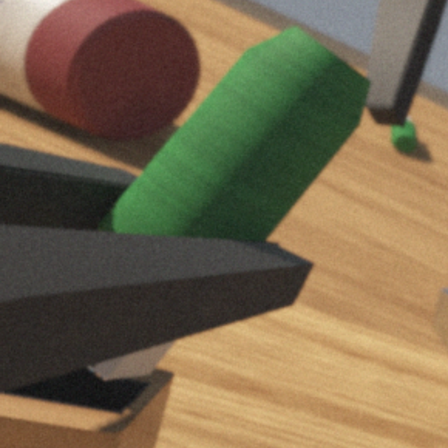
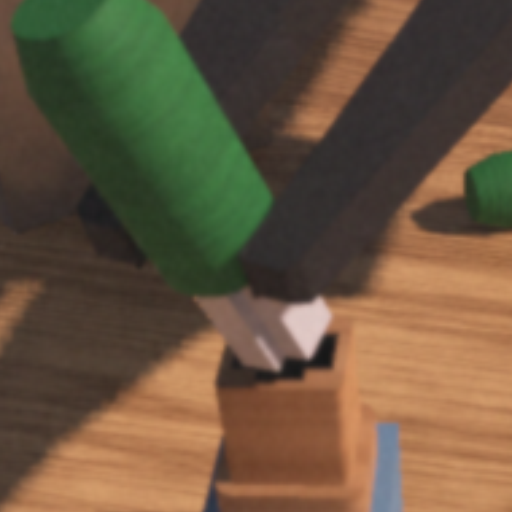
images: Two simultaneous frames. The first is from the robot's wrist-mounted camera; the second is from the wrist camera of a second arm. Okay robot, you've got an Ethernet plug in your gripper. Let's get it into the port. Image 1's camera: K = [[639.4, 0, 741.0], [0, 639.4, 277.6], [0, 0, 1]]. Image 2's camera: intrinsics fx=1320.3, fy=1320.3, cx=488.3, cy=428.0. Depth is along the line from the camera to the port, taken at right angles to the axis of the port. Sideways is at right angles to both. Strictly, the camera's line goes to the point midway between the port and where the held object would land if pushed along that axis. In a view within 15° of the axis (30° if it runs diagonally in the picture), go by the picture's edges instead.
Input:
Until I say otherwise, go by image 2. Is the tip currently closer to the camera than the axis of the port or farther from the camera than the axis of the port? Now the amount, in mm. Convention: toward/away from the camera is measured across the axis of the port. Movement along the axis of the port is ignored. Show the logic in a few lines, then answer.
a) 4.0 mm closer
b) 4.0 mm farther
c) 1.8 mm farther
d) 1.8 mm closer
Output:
Image 2: tip at (281, 333), port at (285, 350)
Image 1: tip at (88, 352), port at (75, 387)
Let g be the gap along the axis, d the offset away from image 2's camera, and s the offset to the right in image 2
s ≈ -0.3 mm
In image 2 it looks 2.2 mm out along the axis: 0.8 g + 0.6 d = 2.2
In image 1 it looks 4.4 mm out along the axis: 0.82 g - 0.57 d + 0.08 s = 4.4
Solving: g = 4.1 mm, d = -1.8 mm
Final answer: d
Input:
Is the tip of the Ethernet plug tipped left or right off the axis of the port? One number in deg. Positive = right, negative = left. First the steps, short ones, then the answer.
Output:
Tip at (281, 333)
30 mm back along its center line: (163, 155)
If it were straight, that would be at (253, 107)
The difference has a component of 94.6 px left
At about 9.66 px/mm, that's 94.6 / 9.66 = 9.8 mm
Its tail end leans asin(9.8 / 30) = 19° that way, so its tip points right
Final answer: 19
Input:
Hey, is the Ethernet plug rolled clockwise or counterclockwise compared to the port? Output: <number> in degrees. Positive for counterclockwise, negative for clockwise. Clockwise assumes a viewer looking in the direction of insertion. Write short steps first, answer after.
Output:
Across its tip, its midline runs from (265, 361) to (297, 305)
Matched to the port, that would run from (278, 361) to (284, 305)
So it's rolled about 23° clockwise
Final answer: -23
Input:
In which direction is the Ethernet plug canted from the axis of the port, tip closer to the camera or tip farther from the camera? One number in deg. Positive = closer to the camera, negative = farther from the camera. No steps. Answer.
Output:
-10
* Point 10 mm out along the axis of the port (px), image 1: (90, 320)
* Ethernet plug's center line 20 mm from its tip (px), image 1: (191, 228)
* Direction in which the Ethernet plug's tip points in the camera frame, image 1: [-0.58, 0.81, -0.10]
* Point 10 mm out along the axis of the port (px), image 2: (277, 284)
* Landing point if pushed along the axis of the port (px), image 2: (284, 359)
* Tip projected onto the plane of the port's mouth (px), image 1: (82, 379)
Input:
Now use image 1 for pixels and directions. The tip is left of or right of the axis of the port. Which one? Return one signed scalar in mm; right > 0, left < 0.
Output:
0.5
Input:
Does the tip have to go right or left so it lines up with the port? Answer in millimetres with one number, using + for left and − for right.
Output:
0.5
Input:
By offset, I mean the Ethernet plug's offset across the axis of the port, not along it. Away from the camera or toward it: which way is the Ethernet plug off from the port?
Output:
away
